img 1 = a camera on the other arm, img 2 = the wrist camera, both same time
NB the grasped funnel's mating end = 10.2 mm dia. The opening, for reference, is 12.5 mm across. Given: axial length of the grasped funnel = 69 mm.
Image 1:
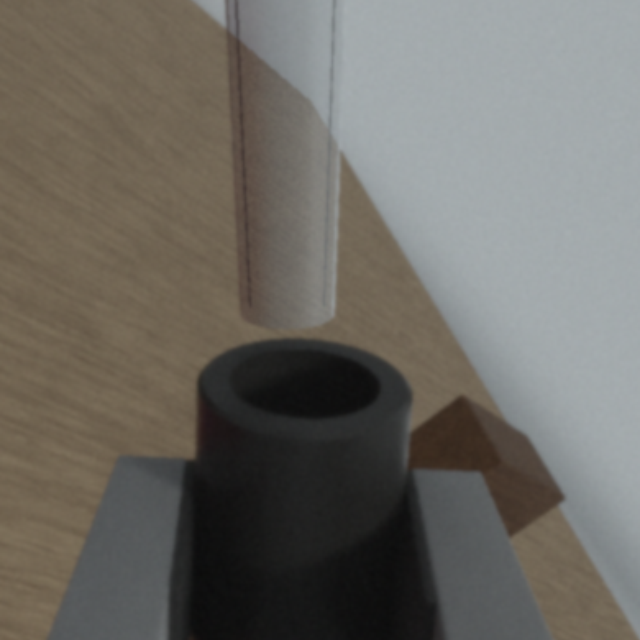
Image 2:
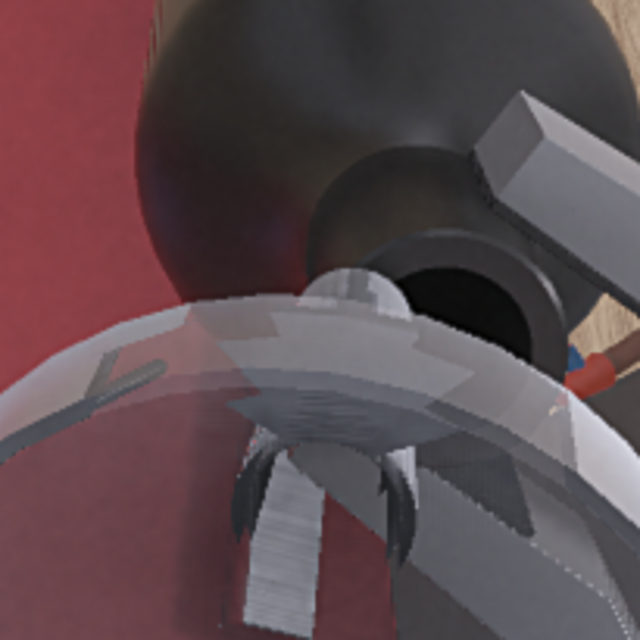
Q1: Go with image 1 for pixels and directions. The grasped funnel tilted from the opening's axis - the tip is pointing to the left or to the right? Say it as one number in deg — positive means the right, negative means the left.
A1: 3
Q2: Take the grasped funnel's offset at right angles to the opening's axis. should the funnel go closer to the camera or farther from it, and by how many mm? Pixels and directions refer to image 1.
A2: closer to the camera, 6.9 mm
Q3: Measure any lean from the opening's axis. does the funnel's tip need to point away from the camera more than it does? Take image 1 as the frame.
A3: yes
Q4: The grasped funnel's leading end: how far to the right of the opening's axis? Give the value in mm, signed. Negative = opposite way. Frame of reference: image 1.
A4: -1.8
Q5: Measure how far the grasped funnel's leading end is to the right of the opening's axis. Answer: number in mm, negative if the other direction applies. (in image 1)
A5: -1.8
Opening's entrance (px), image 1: [304, 382]
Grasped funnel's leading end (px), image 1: [287, 313]
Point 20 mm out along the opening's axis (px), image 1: [319, 148]
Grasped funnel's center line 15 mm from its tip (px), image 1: [286, 143]
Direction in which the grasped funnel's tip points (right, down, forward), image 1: [0.02, 0.96, 0.28]
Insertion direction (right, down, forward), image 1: [-0.03, 0.93, 0.37]
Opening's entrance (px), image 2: [443, 351]
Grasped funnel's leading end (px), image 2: [352, 324]
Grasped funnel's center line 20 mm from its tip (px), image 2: [337, 423]
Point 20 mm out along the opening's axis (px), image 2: [472, 454]
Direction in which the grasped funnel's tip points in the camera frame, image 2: [0.14, -0.20, 0.97]
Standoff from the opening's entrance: 3.0 mm
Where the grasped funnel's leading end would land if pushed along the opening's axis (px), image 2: [350, 311]
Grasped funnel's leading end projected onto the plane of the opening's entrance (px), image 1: [285, 344]
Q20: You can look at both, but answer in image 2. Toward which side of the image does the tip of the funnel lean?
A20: Right
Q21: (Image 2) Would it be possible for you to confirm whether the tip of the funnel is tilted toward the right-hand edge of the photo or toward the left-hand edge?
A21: It is tilted toward the right-hand edge.
